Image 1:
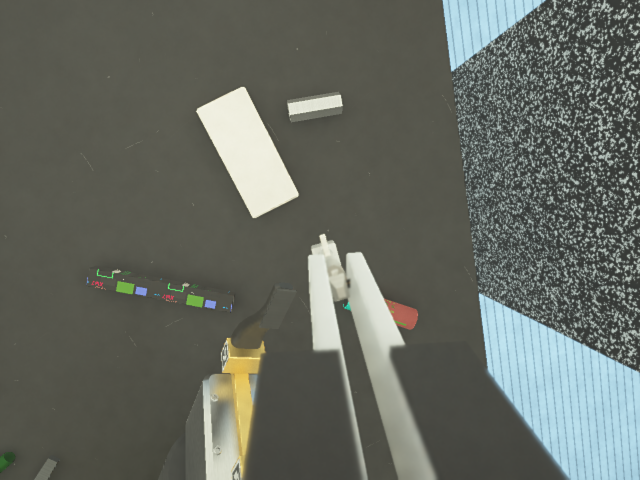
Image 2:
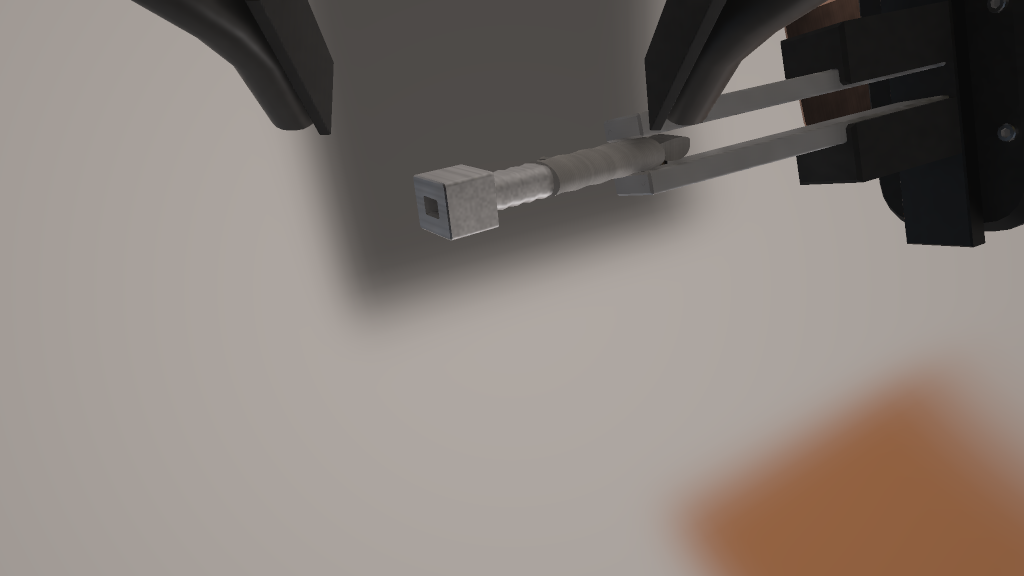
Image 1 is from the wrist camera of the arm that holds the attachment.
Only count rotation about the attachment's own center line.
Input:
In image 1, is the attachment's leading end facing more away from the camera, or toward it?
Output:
away
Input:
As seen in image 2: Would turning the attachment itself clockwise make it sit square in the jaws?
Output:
no
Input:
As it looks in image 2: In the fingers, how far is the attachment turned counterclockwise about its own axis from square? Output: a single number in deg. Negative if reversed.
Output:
-12.9
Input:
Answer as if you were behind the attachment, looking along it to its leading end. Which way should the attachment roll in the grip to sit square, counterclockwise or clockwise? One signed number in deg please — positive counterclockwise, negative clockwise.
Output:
-12.9
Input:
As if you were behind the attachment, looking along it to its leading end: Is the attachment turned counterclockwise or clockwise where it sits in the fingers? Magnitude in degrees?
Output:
12.9 degrees counterclockwise
